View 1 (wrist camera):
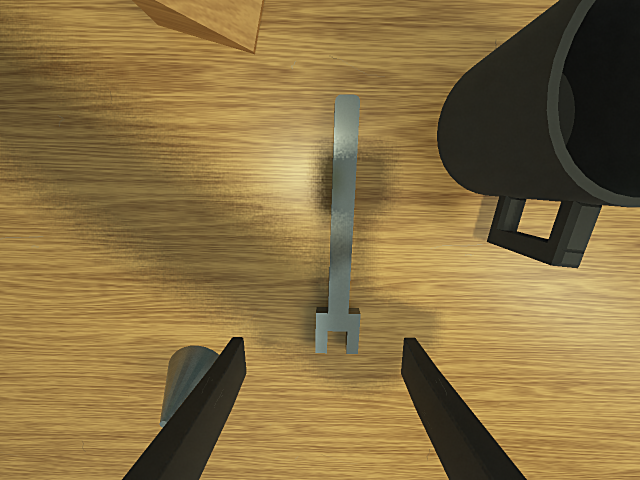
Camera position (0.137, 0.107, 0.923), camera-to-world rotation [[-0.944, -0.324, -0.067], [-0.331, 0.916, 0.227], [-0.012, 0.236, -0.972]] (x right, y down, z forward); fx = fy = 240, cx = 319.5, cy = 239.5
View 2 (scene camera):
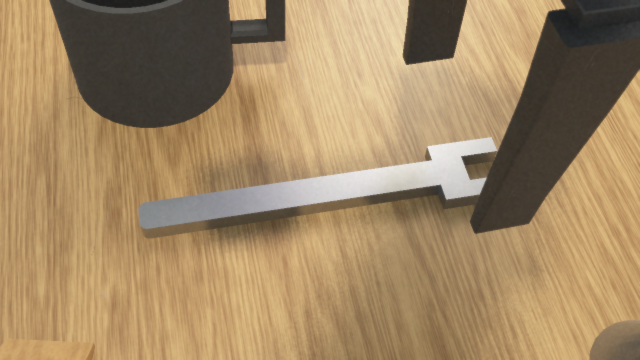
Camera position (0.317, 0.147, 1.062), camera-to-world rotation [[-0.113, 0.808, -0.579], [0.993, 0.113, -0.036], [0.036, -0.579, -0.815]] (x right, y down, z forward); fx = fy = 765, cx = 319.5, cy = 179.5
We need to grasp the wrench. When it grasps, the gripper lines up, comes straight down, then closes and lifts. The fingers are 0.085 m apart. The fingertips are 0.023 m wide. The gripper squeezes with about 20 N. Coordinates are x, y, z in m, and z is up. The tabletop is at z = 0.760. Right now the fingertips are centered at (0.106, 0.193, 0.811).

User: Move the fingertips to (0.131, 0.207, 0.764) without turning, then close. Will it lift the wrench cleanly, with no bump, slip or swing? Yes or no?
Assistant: No
